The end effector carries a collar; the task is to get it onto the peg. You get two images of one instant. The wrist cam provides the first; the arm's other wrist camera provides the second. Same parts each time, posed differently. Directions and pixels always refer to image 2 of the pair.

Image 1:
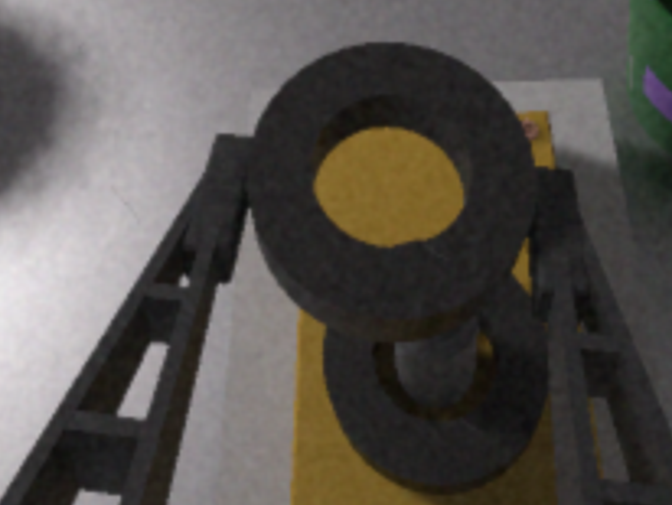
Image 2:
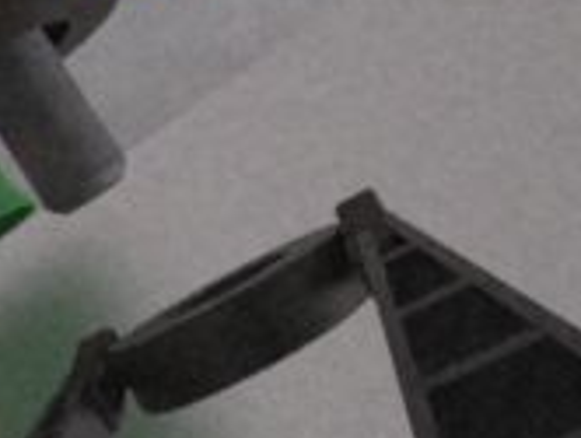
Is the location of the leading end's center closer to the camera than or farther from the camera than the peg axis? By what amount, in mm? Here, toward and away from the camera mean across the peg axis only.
6.8 mm farther
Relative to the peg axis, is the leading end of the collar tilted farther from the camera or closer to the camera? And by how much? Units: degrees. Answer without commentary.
1 degree closer
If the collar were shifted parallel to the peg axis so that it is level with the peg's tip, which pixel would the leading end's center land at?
(144, 167)

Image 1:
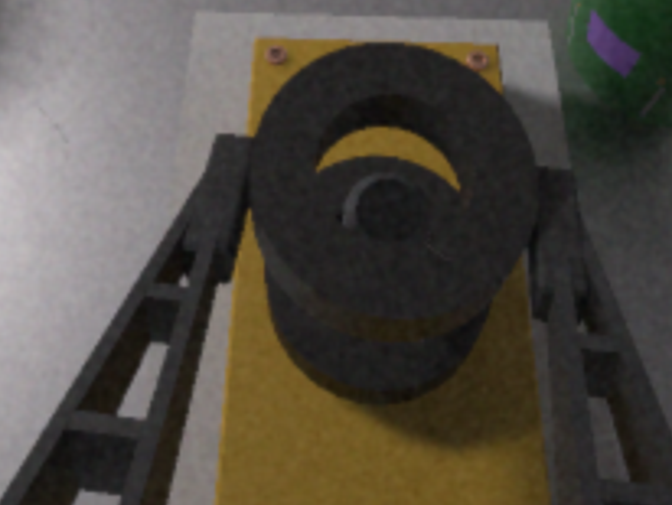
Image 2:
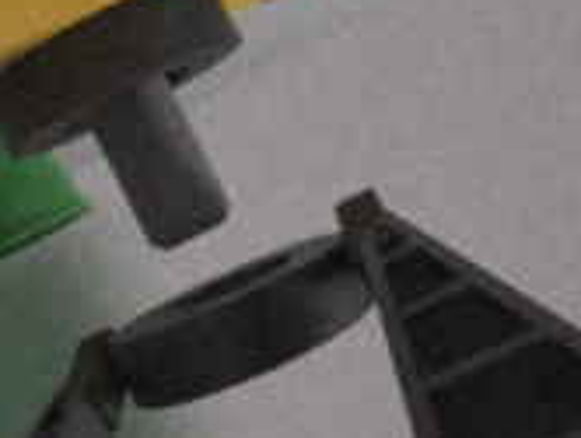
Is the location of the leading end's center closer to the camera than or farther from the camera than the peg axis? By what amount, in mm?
1.8 mm closer
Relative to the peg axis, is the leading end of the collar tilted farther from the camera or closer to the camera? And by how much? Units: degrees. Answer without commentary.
1 degree closer
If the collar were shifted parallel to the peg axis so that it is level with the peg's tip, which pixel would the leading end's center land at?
(198, 235)
